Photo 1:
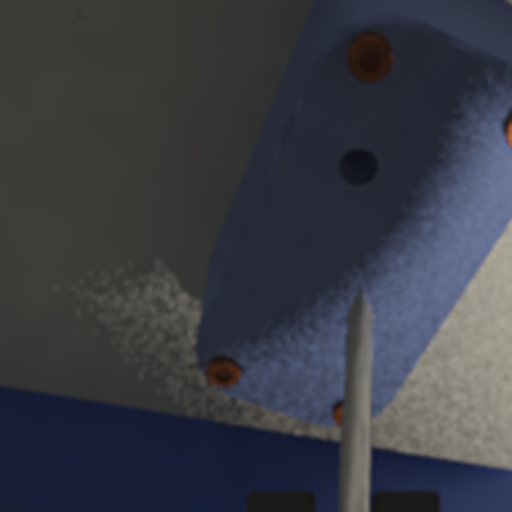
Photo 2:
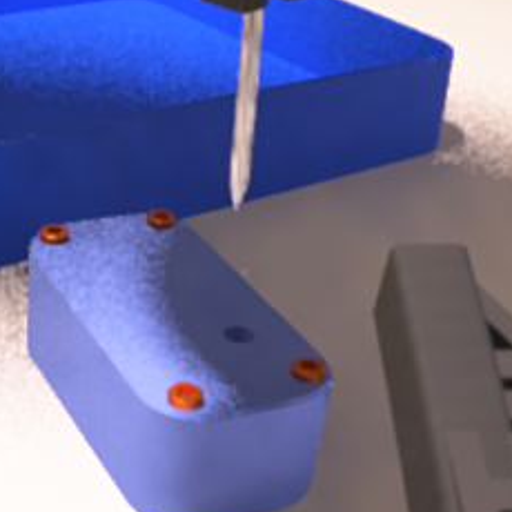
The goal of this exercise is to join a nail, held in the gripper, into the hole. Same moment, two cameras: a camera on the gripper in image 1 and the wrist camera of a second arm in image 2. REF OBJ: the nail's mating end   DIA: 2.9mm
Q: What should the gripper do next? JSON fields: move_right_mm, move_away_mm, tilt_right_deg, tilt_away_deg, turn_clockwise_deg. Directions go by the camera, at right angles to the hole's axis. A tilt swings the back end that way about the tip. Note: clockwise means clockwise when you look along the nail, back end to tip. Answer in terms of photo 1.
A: {"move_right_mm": -0.3, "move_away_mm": -3.3, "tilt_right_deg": 2, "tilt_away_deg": -3, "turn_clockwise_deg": 0}
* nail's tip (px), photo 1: (361, 289)
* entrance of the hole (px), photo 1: (358, 167)
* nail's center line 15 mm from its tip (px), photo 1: (357, 383)
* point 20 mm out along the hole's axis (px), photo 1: (358, 261)
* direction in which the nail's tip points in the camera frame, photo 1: [0.04, -0.78, 0.62]
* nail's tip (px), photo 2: (236, 209)
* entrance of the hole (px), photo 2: (239, 334)
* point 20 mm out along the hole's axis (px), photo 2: (254, 220)
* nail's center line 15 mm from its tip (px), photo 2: (244, 114)
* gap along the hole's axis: 2.1 cm
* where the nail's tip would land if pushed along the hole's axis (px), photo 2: (221, 327)
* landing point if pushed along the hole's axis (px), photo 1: (360, 191)
